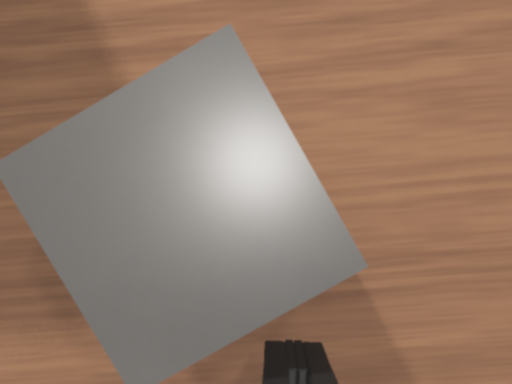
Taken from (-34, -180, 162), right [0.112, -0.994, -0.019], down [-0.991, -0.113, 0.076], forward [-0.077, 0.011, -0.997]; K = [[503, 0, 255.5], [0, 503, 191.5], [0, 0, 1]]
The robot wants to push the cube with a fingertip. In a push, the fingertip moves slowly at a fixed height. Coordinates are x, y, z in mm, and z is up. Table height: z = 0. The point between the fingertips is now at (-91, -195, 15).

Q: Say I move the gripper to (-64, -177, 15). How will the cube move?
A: It slides along with almost no turn.

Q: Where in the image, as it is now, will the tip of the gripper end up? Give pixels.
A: (245, 255)
